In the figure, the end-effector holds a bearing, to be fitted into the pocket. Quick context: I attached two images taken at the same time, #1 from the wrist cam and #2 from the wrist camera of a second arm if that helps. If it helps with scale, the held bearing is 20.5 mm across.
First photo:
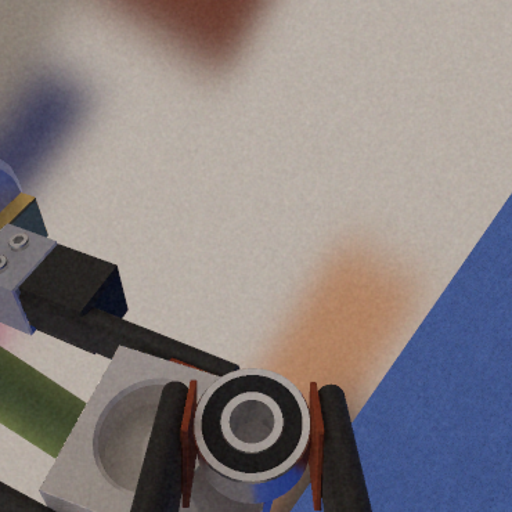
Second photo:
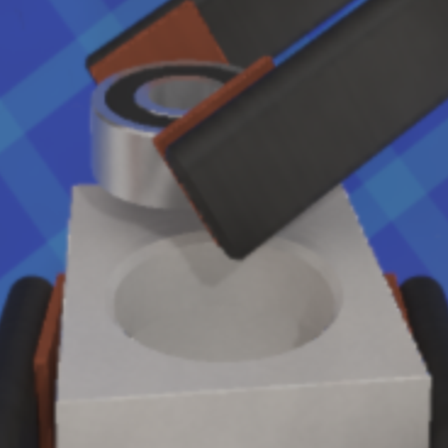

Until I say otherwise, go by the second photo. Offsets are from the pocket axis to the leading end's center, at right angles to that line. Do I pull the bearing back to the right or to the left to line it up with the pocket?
right
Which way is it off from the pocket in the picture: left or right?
Left
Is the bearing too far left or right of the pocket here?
left
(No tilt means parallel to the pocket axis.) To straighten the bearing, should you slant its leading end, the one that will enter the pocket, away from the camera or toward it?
toward
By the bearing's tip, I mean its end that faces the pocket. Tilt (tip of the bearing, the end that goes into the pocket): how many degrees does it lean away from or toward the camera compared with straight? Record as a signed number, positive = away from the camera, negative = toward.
2°
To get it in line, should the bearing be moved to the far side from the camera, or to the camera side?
To the camera side, 18.8 mm.
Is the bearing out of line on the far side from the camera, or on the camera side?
On the far side from the camera, 18.8 mm.
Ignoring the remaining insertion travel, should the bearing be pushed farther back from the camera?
No.
